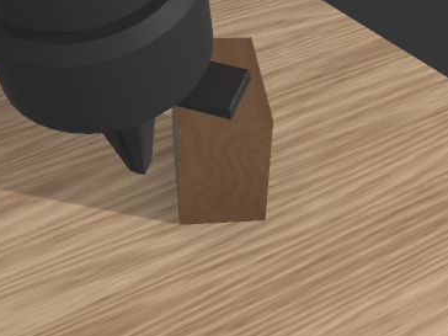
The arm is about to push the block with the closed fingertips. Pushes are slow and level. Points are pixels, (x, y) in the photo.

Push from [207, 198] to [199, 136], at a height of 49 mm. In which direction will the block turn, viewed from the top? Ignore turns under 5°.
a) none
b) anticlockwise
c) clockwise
c
